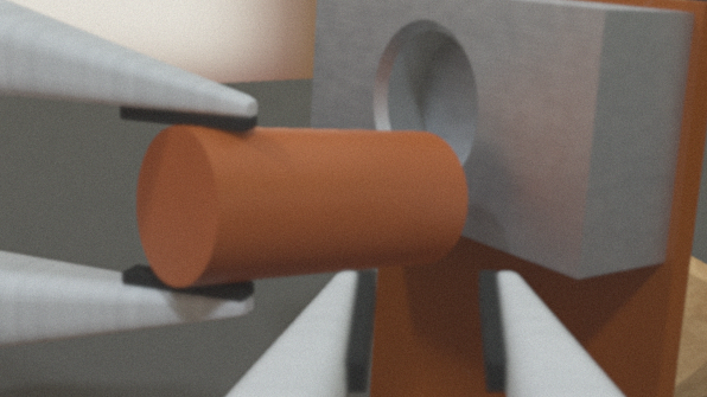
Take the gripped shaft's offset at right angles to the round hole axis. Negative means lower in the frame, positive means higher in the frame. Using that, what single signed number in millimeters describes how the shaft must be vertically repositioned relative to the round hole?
+17.5 mm
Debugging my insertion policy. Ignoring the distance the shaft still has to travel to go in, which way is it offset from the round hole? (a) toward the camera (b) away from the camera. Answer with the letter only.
a
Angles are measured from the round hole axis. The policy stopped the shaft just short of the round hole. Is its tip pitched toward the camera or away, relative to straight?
Its tip is pitched away from the camera.
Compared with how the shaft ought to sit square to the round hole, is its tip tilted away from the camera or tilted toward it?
Away from the camera
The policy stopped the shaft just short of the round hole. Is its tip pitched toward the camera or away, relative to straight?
Its tip is pitched away from the camera.
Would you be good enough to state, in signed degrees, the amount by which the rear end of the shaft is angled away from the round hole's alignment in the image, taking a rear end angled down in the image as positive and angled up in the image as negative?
-3°
